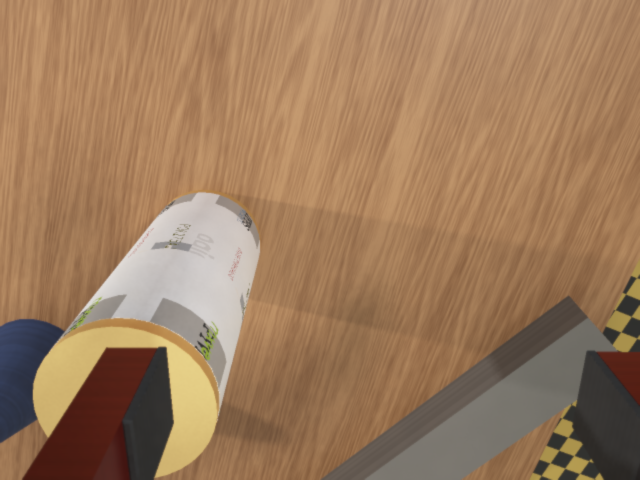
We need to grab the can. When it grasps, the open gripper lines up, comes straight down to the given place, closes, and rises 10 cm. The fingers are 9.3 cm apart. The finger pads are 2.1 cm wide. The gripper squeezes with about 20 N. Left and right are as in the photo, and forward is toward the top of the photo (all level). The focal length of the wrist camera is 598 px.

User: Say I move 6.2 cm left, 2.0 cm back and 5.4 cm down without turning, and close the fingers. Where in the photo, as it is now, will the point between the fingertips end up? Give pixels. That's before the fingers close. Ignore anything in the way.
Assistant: (168, 339)

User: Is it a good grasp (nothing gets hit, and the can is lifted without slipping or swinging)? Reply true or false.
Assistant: true

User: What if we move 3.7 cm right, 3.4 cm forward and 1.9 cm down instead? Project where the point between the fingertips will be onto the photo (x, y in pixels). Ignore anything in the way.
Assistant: (528, 220)

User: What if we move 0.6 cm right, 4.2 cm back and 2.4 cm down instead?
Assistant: (384, 460)

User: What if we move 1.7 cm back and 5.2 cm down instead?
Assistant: (359, 335)

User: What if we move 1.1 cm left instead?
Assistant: (327, 387)

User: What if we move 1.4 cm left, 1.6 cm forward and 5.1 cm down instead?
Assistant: (315, 242)

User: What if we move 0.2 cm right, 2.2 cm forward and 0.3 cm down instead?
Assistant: (385, 292)

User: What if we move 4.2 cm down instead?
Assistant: (362, 302)

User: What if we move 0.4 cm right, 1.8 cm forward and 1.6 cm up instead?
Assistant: (406, 355)
